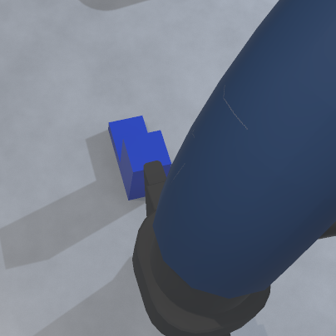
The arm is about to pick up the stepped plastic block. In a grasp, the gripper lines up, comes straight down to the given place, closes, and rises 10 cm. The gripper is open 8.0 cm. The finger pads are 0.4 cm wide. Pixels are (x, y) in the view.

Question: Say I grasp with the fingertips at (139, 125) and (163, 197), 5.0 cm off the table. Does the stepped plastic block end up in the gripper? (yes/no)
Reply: yes
